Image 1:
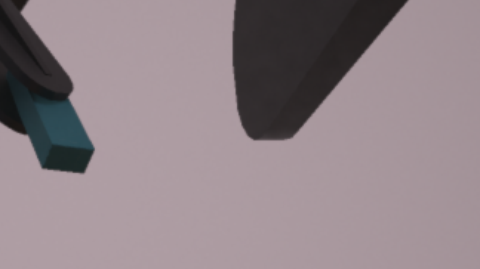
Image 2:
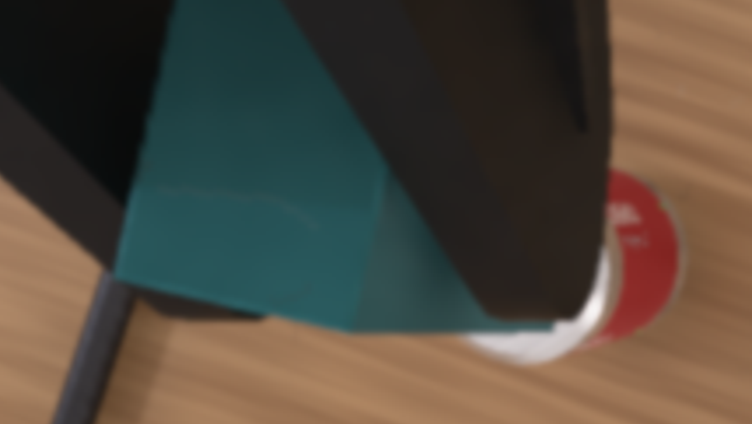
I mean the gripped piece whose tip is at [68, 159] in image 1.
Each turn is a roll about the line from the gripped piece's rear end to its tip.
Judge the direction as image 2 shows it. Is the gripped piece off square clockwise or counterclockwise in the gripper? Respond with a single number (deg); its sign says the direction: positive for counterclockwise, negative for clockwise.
-14
